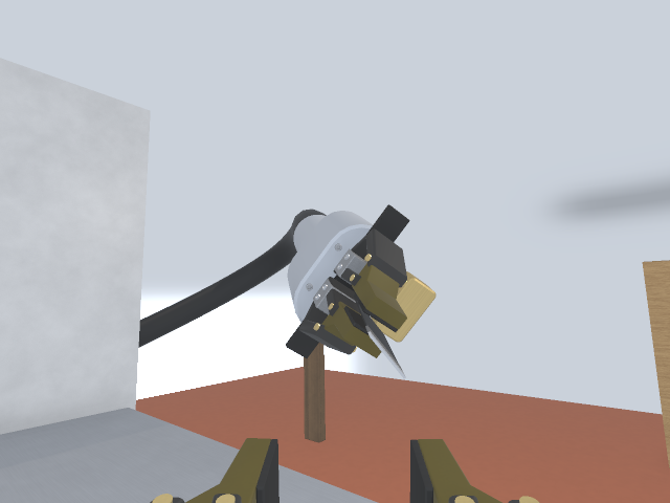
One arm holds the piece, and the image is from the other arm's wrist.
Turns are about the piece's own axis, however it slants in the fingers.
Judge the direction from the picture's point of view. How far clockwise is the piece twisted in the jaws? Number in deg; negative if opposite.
17
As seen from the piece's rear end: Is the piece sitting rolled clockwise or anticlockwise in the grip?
anticlockwise
